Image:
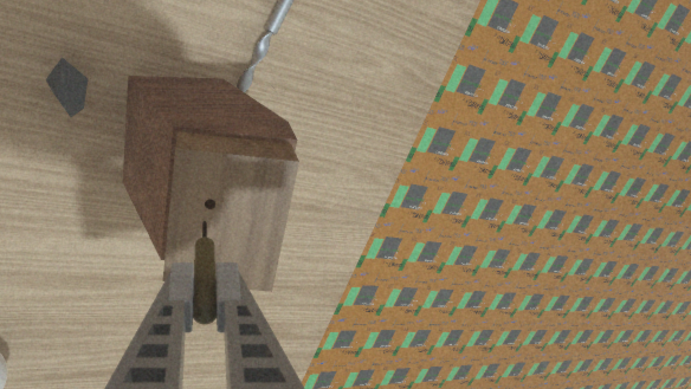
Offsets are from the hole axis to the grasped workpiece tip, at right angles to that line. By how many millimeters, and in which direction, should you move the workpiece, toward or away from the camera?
4.3 mm toward the camera

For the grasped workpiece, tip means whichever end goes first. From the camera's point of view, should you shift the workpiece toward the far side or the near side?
The near side

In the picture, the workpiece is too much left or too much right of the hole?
Too much left

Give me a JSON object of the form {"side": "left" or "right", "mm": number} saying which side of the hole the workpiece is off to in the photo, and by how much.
{"side": "left", "mm": 2.3}
